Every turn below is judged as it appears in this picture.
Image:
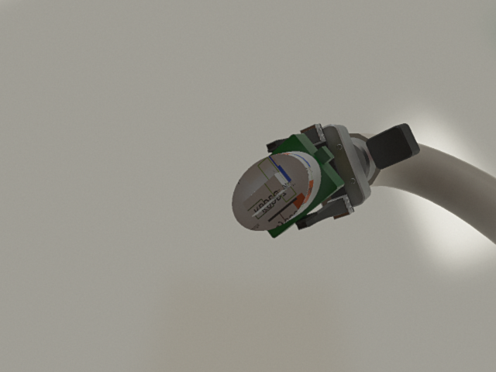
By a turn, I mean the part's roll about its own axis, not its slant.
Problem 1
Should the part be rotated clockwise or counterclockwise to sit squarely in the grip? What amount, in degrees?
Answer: 18 degrees clockwise

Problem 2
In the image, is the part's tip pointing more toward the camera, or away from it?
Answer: Toward

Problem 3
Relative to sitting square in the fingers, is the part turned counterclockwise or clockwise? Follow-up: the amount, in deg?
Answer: 18 degrees counterclockwise
